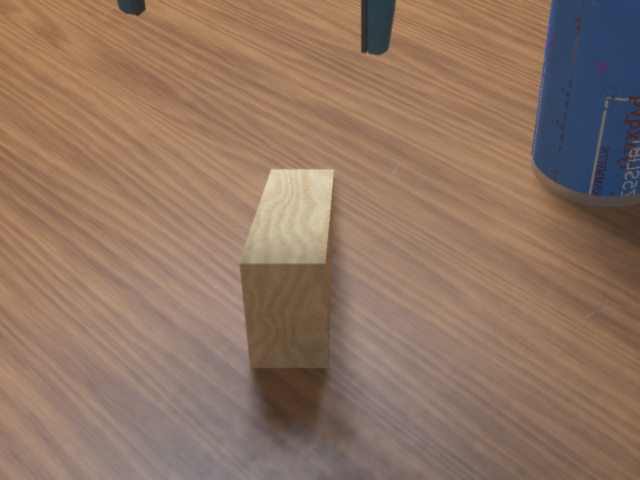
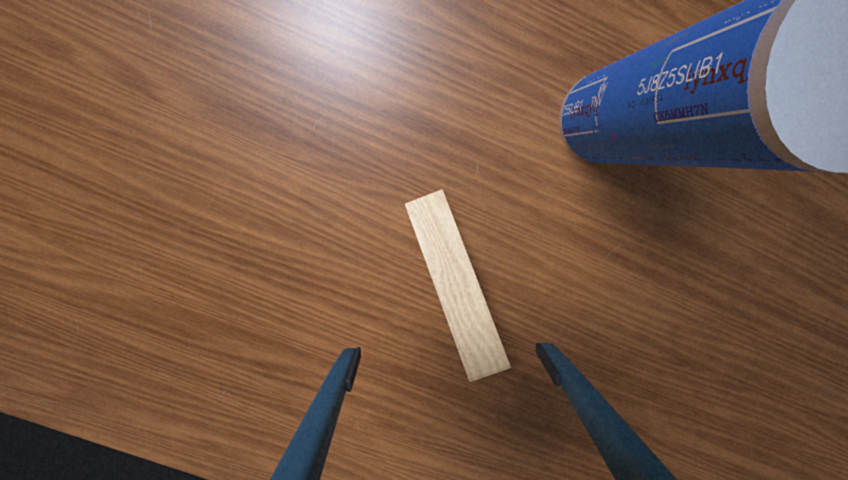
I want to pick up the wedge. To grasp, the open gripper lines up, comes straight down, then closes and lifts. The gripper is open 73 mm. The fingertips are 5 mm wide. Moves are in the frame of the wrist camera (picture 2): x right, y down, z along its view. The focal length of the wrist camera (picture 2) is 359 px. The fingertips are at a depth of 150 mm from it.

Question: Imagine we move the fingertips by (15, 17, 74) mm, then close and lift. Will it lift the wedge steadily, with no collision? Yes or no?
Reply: Yes

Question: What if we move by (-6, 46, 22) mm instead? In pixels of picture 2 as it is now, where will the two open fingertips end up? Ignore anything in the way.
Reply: (355, 434) and (508, 429)

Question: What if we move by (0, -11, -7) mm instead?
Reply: (358, 330) and (540, 325)

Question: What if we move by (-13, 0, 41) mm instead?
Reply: (350, 327) and (487, 323)

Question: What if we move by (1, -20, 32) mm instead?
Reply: (374, 292) and (518, 288)
